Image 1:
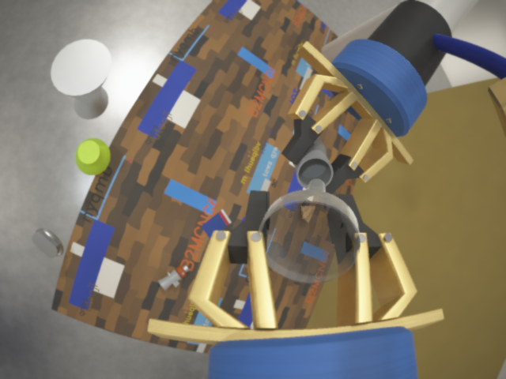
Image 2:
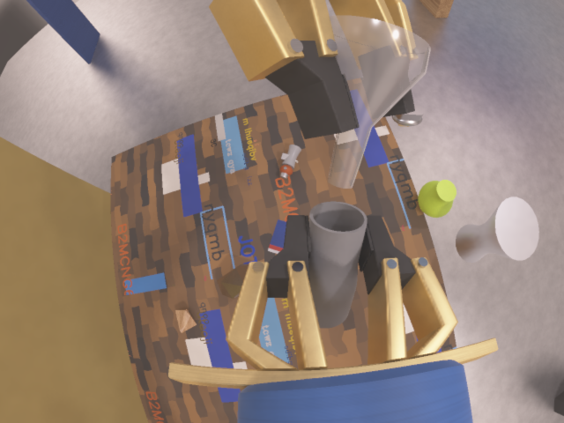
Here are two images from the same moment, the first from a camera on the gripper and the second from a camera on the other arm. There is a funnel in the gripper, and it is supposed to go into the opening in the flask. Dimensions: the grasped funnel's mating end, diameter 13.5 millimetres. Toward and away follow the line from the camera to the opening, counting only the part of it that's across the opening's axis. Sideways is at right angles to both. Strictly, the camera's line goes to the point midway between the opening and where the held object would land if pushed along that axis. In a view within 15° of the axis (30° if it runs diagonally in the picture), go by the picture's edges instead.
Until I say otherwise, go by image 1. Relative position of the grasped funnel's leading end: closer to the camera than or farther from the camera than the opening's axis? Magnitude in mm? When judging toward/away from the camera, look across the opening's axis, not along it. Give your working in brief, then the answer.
Image 1: tip at [316, 186], opening at [315, 174]
Image 2: tip at [340, 183], opening at [338, 216]
Let g be the gap along the axis, d the offset away from image 1's camera, and s the offset to the right in image 1
s ≈ -1.4 mm
In image 1 it looks 7.9 mm out along the axis: 0.43 g + 0.9 d + 0.01 s = 7.9
In image 2 it looks 13.6 mm out along the axis: 0.85 g + 0.11 d - 0.52 s = 13.6
Solving: g = 14.9 mm, d = 1.7 mm
Answer: Farther, 1.7 mm
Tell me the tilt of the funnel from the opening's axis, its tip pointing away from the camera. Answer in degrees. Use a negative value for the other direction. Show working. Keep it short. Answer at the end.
Tip at [316, 186]
50 mm back along its center line: [310, 230]
If it were straight, that would be at [330, 234]
The difference has a component of 8.2 px closer to the camera
At about 1.67 px/mm, that's 8.2 / 1.67 = 4.9 mm
Its rear end leans asin(4.9 / 50) = 6° that way, so its tip points farther from the camera
Answer: 6
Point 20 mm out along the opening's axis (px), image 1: [319, 187]
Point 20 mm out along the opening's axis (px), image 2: [344, 174]
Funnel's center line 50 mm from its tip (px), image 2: [368, 65]
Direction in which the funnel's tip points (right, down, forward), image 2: [-0.17, 0.89, 0.43]
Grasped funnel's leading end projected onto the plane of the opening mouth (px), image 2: [336, 213]
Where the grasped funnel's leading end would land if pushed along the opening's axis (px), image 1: [313, 176]
